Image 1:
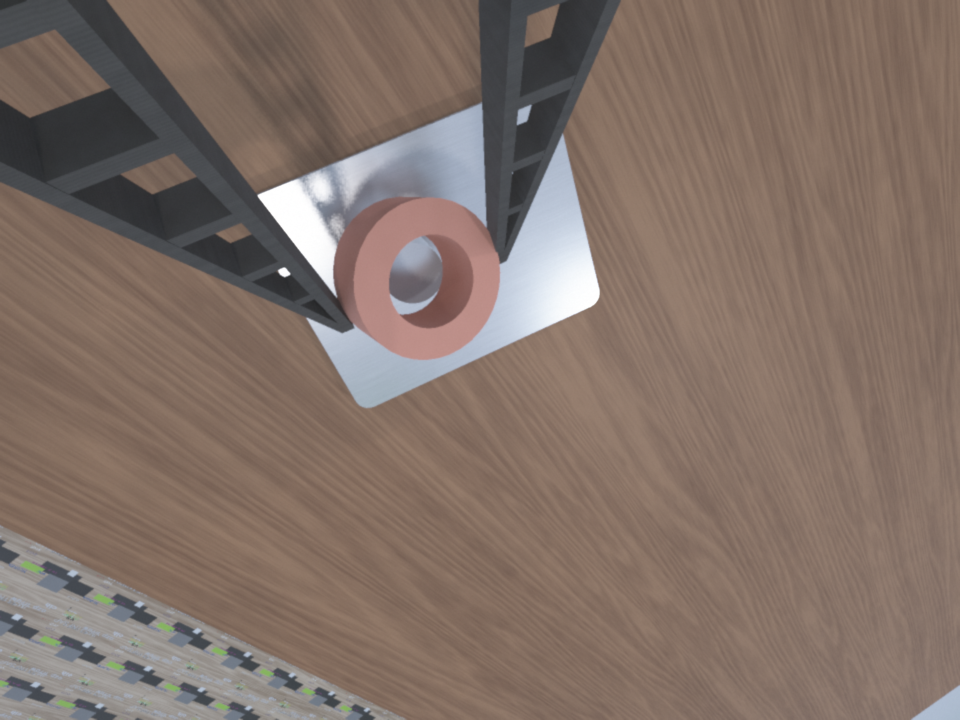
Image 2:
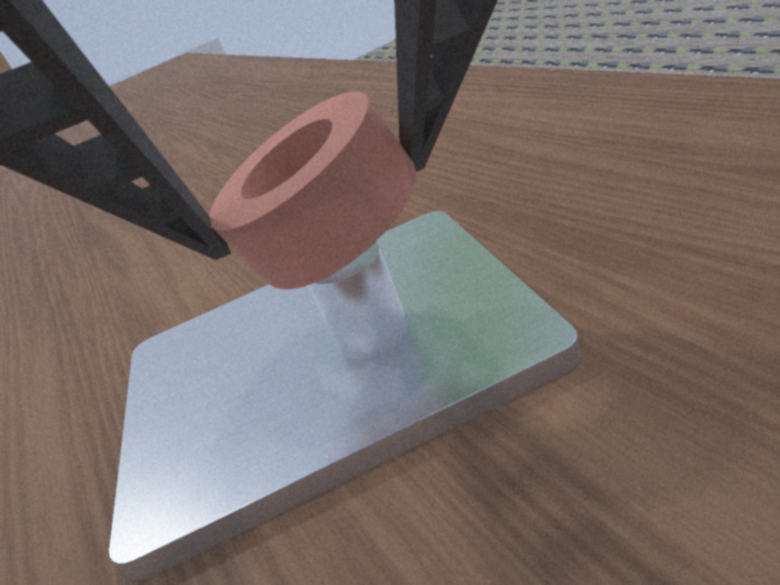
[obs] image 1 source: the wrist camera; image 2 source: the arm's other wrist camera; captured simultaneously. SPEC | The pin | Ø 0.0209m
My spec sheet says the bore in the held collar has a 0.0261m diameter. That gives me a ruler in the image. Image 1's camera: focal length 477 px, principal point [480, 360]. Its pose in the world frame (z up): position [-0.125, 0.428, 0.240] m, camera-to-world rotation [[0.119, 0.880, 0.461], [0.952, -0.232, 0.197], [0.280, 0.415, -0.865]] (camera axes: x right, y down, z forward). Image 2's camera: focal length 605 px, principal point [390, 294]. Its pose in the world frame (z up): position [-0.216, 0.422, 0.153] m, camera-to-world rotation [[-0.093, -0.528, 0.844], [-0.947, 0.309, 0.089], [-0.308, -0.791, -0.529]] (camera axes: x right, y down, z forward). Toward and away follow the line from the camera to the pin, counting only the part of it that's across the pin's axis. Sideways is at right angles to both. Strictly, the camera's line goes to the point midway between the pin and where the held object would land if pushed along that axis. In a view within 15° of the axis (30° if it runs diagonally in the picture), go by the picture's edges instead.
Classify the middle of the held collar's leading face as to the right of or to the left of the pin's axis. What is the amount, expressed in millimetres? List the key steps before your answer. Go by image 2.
Leading end at [337, 219], pin at [341, 259]
Gap along the axis ≈ 13.1 mm
Pushed straight on, it lands at [355, 263]
Its miss has a component of 12.1 px to the right
Scale that way ≈ 3.93 px/mm
Offset = 12.1 / 3.93 = 3.1 mm
Final answer: Right, 3.1 mm

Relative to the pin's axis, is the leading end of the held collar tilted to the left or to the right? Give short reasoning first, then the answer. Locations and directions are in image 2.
Leading end at [337, 219]
10 mm back along its center line: [311, 188]
If it were straight, that would be at [322, 182]
The difference has a component of 12.2 px to the left
At about 4.33 px/mm, that's 12.2 / 4.33 = 2.8 mm
Its rear end leans asin(2.8 / 10) = 16° that way, so its leading end points to the right
Final answer: Right

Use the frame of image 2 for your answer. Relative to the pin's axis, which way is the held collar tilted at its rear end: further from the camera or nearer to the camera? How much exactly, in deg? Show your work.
Leading end at [337, 219]
10 mm back along its center line: [311, 188]
If it were straight, that would be at [322, 182]
The difference has a component of 0.2 px nearer to the camera
At about 1.51 px/mm, that's 0.2 / 1.51 = 0.1 mm
Its rear end leans asin(0.1 / 10) = 1° that way, so its leading end points further from the camera
Final answer: Nearer, 1°

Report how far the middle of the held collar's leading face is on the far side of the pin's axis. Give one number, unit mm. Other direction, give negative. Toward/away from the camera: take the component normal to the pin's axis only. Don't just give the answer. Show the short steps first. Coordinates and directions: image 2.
Image 2: leading end at [337, 219], pin at [341, 259]
Image 1: leading end at [405, 273], pin at [413, 274]
Let g be the gap along the axis, d the offset away from image 2's camera, and s the offset to the right in image 2
s ≈ 3.1 mm
In image 2 it looks 9.3 mm out along the axis: 0.89 g + 0.46 d - 0.01 s = 9.3
In image 1 it looks -1.5 mm out along the axis: 0.3 g + 0.94 d - 0.19 s = -1.5
Solving: g = 13.2 mm, d = -5.2 mm
Final answer: -5.2
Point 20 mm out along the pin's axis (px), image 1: [424, 291]
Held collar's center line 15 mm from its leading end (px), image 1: [426, 280]
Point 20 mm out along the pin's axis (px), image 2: [311, 191]
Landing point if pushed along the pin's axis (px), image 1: [399, 262]
